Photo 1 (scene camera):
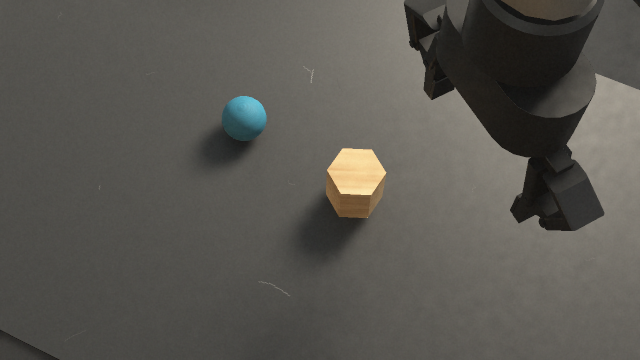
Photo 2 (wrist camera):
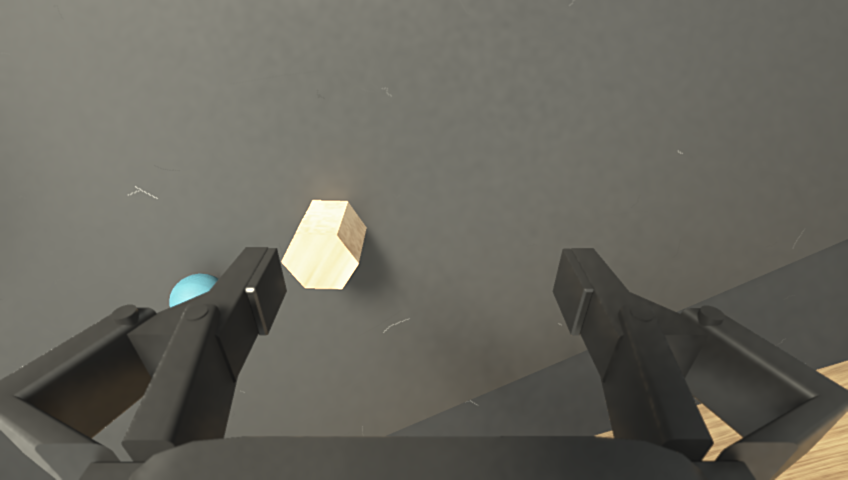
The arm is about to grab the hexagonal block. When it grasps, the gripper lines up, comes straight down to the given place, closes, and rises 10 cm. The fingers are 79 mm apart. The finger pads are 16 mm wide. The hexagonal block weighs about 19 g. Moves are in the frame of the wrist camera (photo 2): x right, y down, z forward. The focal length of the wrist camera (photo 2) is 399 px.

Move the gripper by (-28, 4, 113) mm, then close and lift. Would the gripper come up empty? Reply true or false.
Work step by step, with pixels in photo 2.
Open fingertips: (303, 261) and (441, 261)
Their height above the table: 10 mm
Way in: clear.
The fingers overlap it by 24 mm from their tips.
They only catch its edge, so the first finger pushes it aside.
Answer: true

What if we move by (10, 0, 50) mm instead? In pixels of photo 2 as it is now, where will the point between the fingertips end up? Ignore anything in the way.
(445, 260)

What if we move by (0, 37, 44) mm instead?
(421, 355)

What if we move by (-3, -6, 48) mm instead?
(413, 246)

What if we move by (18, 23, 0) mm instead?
(481, 349)
